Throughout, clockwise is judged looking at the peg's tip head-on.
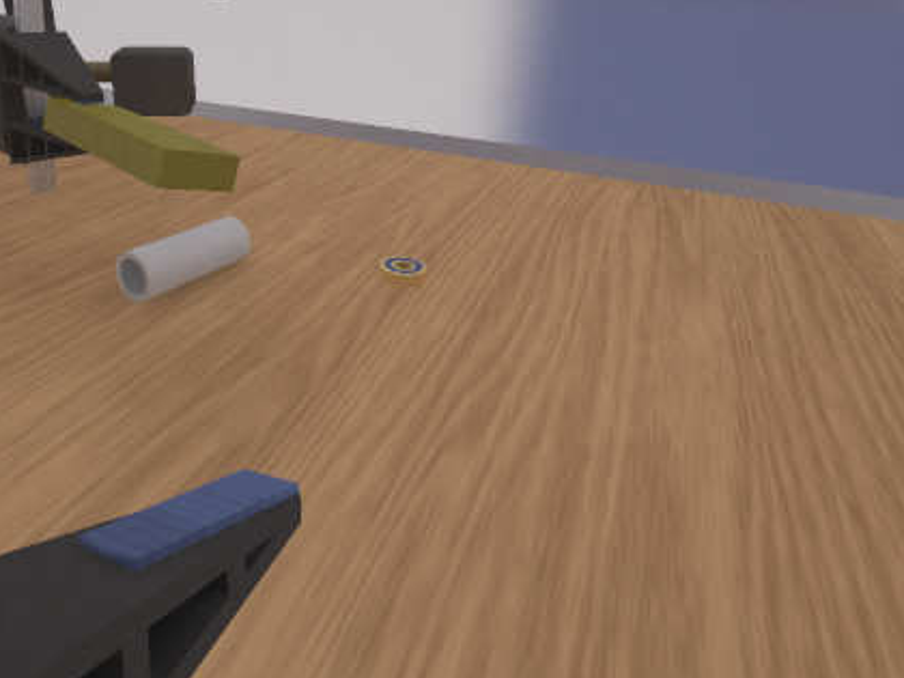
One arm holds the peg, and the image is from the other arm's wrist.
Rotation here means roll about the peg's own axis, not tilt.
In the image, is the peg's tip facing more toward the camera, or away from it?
Toward
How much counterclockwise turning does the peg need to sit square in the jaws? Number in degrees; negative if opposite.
+13
